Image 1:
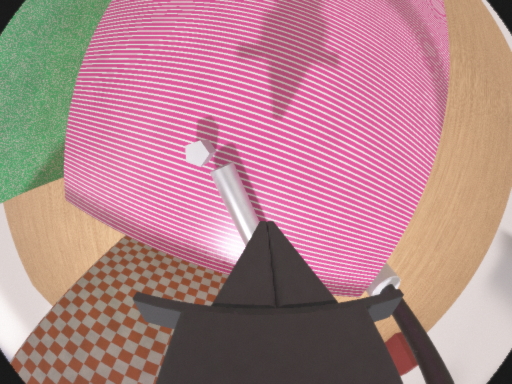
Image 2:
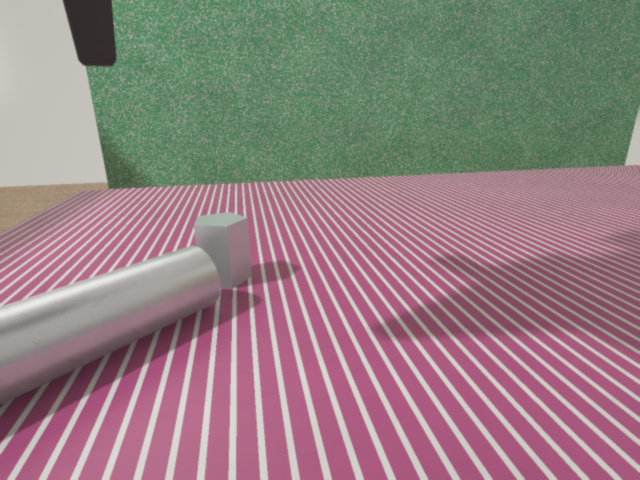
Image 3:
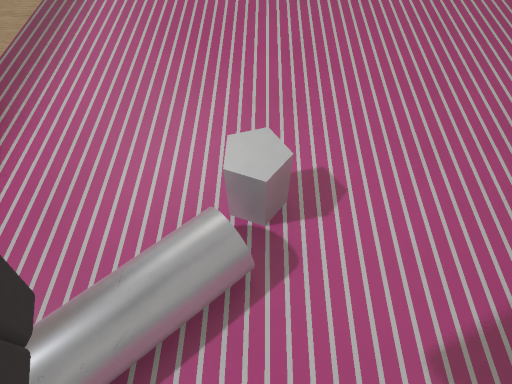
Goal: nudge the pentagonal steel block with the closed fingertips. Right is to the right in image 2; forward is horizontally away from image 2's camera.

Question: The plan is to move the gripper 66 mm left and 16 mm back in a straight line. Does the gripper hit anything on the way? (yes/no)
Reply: no
